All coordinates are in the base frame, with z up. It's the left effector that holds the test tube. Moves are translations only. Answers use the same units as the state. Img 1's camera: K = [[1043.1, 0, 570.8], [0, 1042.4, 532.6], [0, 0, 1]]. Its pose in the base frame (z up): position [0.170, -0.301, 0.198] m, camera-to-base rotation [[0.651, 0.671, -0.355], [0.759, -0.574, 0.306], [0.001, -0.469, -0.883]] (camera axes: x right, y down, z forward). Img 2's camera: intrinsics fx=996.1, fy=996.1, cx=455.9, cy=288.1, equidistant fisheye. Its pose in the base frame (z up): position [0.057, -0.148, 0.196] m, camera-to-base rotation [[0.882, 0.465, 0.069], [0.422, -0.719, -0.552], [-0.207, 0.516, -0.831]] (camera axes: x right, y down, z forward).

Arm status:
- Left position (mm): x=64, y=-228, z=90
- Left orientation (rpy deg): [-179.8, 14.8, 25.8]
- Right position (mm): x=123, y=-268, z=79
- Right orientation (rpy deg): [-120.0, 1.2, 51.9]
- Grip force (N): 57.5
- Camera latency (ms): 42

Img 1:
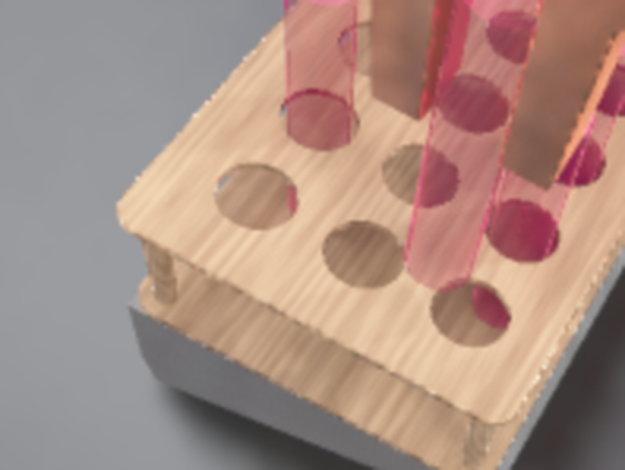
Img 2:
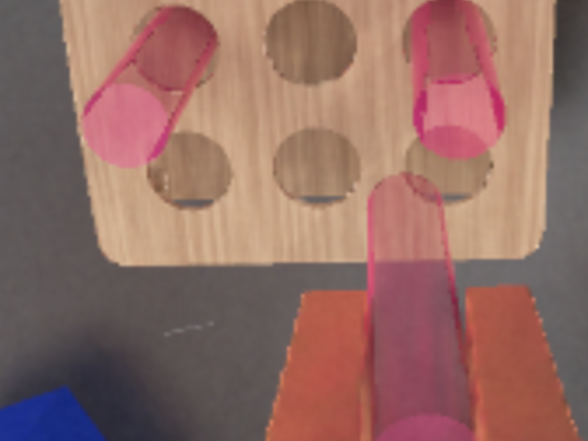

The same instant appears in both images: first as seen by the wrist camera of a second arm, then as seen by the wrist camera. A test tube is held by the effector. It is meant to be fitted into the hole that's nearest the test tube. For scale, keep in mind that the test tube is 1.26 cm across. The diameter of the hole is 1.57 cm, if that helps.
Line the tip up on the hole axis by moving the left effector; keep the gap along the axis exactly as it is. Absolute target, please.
x=70, y=-223, z=88
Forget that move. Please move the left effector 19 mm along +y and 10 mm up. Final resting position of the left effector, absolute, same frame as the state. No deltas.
x=64, y=-209, z=100
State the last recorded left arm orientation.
[-179.8, 14.8, 25.8]
